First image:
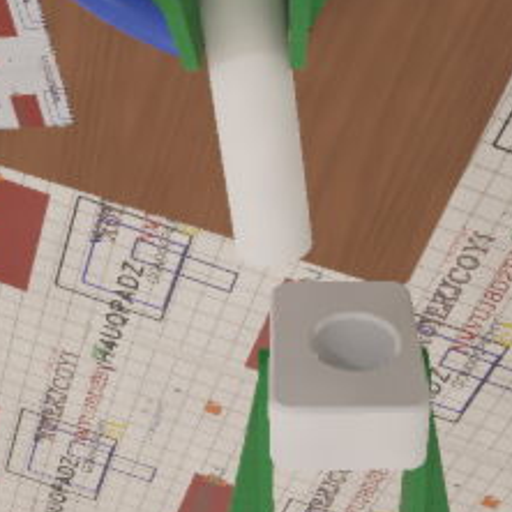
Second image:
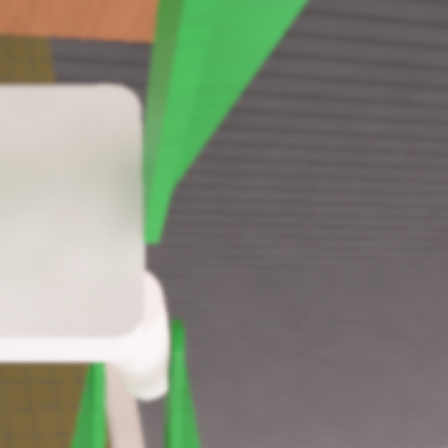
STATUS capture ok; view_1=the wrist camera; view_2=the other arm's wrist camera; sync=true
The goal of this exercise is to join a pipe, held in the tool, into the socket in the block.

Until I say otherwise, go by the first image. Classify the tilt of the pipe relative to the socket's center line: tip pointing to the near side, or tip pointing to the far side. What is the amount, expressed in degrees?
near side, 3.5°
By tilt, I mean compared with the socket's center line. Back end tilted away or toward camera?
away
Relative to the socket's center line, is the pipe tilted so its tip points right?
yes
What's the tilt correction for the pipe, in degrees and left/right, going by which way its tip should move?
6.0° left
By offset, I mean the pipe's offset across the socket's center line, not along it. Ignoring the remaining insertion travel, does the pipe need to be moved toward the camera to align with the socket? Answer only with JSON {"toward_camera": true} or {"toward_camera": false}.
{"toward_camera": false}
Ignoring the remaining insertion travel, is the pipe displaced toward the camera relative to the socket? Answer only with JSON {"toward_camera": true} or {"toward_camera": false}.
{"toward_camera": true}
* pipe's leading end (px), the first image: x=274, y=246
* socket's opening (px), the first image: x=354, y=340
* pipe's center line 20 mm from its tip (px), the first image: x=261, y=154
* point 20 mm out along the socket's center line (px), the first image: x=357, y=262
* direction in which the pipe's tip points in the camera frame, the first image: [0.12, 0.89, 0.43]
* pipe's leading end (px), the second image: x=125, y=302
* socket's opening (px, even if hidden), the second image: x=34, y=245
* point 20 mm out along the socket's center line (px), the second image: x=39, y=280
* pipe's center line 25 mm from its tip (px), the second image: x=132, y=327
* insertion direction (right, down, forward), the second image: [-0.01, -0.24, -0.97]
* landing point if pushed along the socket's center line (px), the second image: x=130, y=259
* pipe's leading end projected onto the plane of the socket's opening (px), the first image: x=276, y=349
